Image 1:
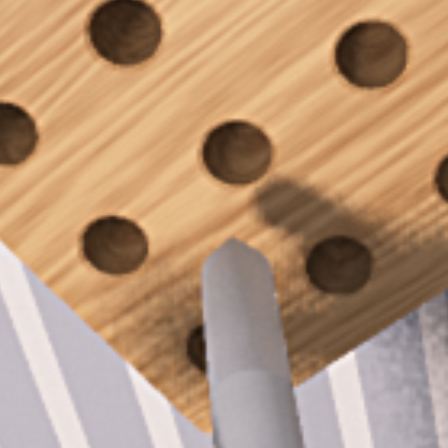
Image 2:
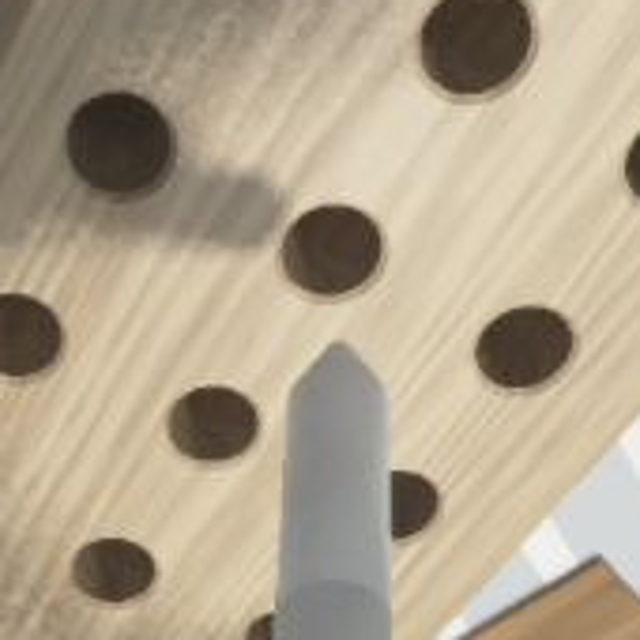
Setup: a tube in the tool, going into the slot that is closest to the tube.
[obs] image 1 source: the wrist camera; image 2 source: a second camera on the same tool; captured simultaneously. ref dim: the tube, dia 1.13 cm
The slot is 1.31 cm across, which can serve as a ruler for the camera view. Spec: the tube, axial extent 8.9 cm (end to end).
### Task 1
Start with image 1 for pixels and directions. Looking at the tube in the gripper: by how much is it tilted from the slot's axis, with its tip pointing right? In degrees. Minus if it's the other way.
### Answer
-5.6

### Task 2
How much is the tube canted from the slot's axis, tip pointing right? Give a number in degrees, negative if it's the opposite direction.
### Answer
-5.6

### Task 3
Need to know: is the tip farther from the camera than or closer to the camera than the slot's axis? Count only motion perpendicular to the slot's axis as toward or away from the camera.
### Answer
Farther

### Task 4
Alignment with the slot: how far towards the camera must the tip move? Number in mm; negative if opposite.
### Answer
3.8
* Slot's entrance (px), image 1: (237, 155)
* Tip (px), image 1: (232, 244)
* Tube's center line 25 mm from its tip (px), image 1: (243, 326)
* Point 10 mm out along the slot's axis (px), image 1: (235, 179)
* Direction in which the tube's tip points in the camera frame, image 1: [-0.09, -0.57, 0.82]
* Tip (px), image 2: (339, 350)
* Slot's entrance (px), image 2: (331, 254)
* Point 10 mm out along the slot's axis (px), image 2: (338, 296)
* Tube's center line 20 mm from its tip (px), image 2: (336, 461)
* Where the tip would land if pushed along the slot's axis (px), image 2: (322, 229)
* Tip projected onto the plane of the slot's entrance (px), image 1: (237, 174)
